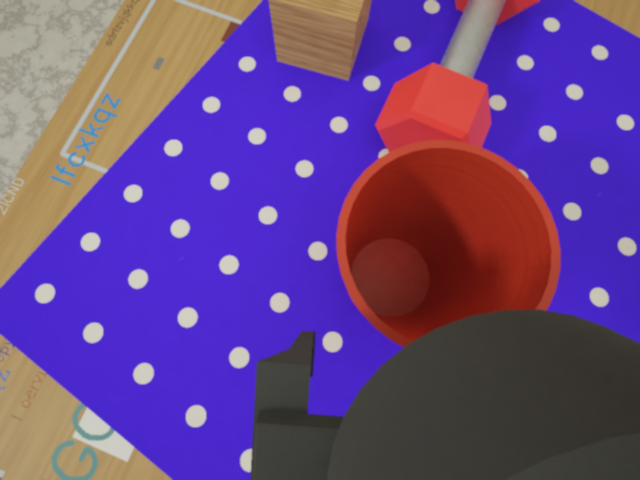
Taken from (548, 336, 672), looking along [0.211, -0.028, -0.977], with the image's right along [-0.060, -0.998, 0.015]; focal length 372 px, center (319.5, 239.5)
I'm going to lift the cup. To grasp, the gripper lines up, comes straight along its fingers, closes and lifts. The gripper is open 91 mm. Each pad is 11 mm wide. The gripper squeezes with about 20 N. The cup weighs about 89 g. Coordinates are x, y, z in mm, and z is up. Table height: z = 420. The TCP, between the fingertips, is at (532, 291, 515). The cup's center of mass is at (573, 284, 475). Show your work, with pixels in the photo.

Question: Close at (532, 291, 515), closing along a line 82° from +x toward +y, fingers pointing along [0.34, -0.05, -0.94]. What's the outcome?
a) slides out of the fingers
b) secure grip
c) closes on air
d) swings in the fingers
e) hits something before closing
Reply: Open fingertips: (314, 343) and (537, 360)
Their height above the table: 95 mm
Way in: clear.
The fingers overlap it by 17 mm from their tips.
They meet a corner or a slope.
That's too steep for friction to hold.
Answer: a
